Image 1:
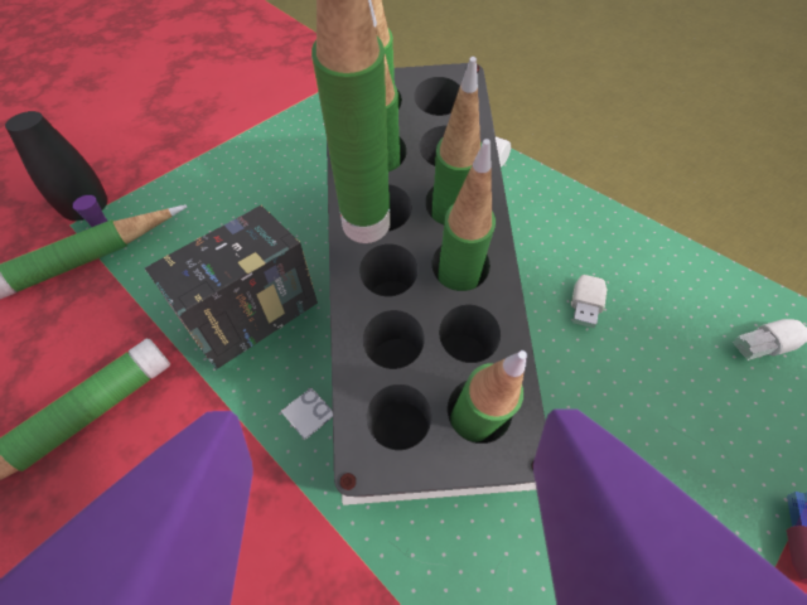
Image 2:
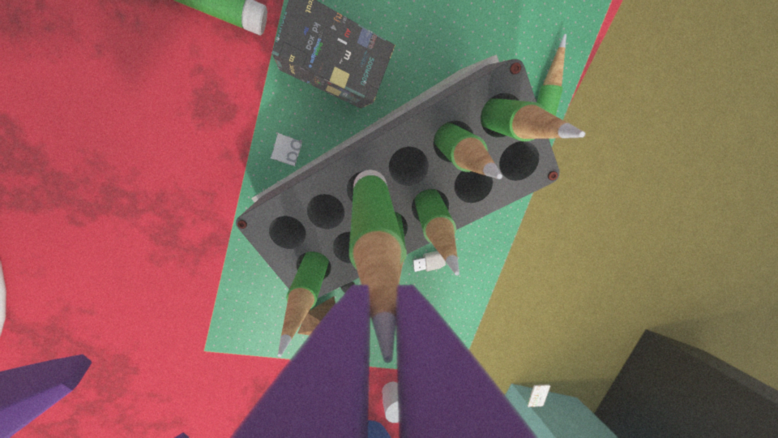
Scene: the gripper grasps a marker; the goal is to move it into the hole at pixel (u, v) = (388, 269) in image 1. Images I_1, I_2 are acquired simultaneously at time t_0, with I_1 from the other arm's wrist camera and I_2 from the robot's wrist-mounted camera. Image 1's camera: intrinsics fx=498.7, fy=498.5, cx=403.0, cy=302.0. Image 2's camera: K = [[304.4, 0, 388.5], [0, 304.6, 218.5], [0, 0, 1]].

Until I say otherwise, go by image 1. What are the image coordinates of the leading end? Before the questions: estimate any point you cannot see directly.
(366, 224)

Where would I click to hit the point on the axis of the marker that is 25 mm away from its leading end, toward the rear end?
(361, 184)

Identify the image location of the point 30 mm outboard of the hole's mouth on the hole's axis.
(385, 236)

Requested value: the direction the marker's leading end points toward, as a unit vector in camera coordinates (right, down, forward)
[-0.01, 0.42, 0.91]

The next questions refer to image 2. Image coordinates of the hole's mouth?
(366, 189)

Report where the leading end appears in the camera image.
(370, 185)

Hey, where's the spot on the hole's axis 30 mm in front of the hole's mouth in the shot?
(363, 205)

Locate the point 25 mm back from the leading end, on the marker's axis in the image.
(371, 199)

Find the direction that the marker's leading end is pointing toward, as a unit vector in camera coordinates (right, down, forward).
[-0.09, -0.39, 0.92]

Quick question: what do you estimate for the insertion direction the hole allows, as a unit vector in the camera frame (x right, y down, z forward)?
[-0.02, -0.39, 0.92]

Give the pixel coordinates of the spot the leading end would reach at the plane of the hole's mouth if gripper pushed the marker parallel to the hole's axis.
(371, 174)

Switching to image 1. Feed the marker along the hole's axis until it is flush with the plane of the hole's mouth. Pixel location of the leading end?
(370, 253)

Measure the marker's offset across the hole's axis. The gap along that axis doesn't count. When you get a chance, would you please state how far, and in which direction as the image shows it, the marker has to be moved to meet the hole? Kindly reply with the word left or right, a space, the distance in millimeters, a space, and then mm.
right 6.9 mm

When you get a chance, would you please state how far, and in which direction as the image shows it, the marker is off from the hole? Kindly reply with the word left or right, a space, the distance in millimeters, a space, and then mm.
left 6.9 mm

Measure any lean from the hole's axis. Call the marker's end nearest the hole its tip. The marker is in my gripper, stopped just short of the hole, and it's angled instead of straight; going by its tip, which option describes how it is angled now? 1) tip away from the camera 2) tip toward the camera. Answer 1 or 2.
2

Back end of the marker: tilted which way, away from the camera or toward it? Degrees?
Away from the camera, 3°

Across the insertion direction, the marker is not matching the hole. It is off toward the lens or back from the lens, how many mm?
Back from the lens, 9.2 mm.

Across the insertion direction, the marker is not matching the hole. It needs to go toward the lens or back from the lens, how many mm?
Toward the lens, 9.2 mm.

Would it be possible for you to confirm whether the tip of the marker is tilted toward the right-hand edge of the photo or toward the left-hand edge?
It is tilted toward the left-hand edge.

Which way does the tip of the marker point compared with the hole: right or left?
Left
